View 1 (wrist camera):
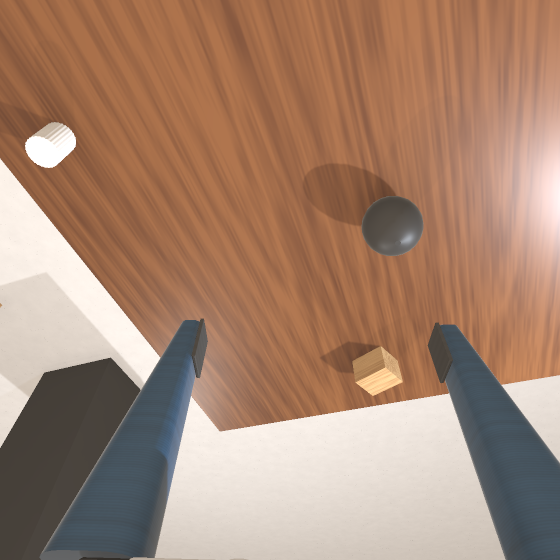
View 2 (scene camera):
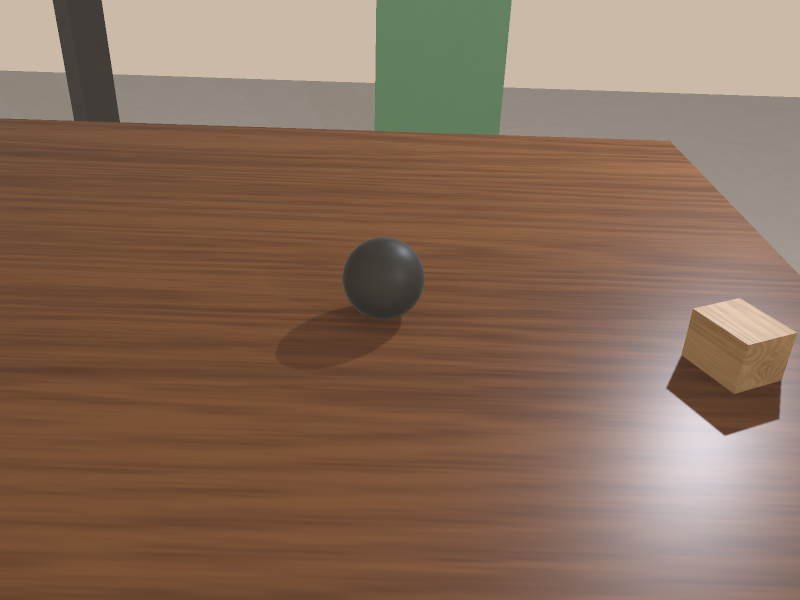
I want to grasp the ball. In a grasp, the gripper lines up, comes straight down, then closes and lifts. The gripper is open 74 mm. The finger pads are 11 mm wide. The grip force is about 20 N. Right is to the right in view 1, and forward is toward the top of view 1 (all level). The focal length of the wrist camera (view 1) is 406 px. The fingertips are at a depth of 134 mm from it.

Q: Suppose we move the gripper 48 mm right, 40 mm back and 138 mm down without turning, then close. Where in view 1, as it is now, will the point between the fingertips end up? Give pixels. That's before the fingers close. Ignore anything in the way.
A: [377, 220]

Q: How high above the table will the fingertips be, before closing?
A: 23 mm

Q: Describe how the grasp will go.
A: It's held firmly, and lifts cleanly.
